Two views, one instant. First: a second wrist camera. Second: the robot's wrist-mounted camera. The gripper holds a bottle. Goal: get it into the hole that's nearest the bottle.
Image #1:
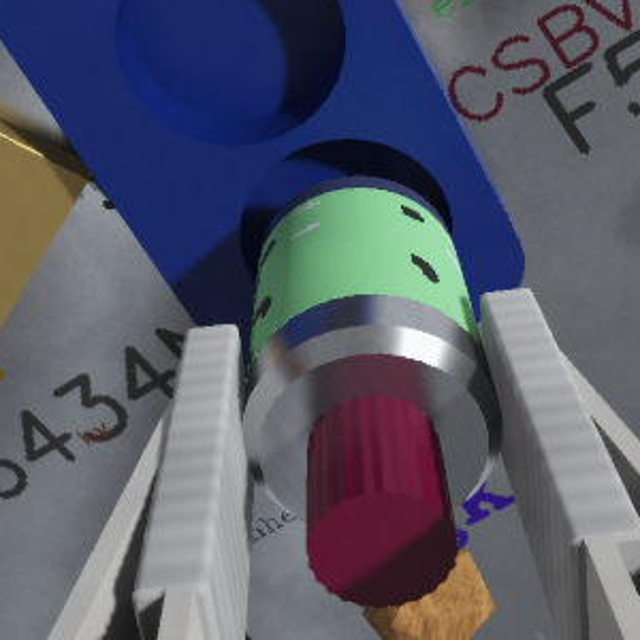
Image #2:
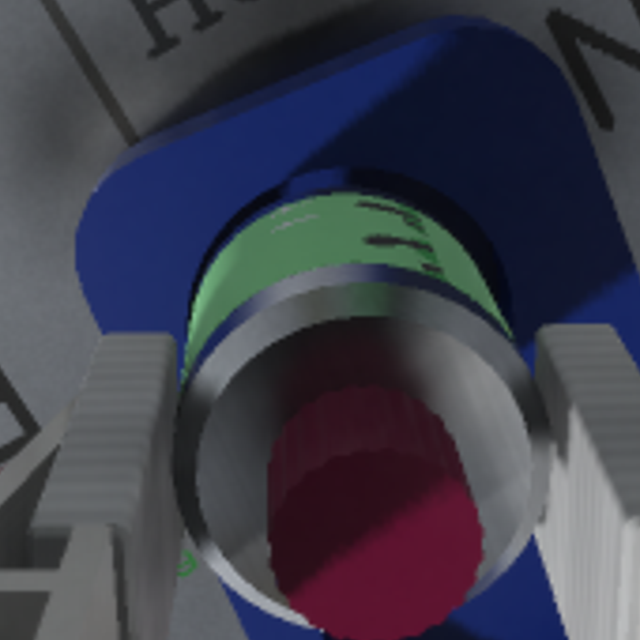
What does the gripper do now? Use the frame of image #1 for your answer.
It's lined up and straight, so push it straight in.
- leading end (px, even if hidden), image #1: (356, 255)
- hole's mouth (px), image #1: (346, 235)
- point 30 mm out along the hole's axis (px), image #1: (357, 374)
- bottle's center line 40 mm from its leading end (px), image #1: (375, 475)
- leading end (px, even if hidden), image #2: (339, 325)
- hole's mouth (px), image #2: (349, 327)
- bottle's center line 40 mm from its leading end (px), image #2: (367, 494)
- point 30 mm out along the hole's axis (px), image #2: (368, 439)
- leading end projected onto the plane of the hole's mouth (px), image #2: (337, 315)
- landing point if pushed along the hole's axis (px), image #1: (354, 242)
